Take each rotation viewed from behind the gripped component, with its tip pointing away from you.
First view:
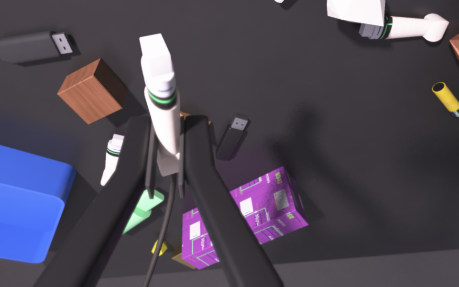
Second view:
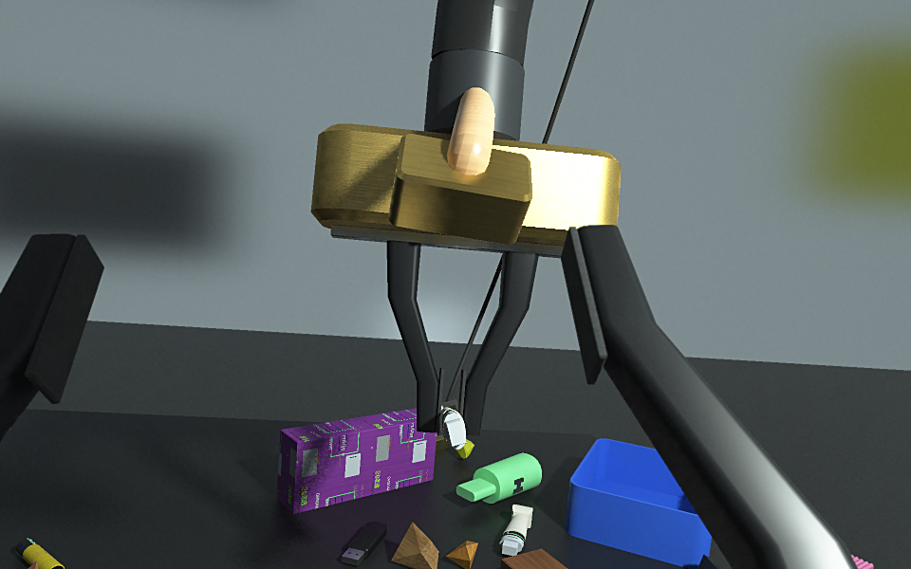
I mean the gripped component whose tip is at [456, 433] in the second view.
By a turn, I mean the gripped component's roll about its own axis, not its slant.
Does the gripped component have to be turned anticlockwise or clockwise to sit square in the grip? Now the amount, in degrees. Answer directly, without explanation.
18° anticlockwise

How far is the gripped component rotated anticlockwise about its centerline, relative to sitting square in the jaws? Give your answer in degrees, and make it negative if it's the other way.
-18
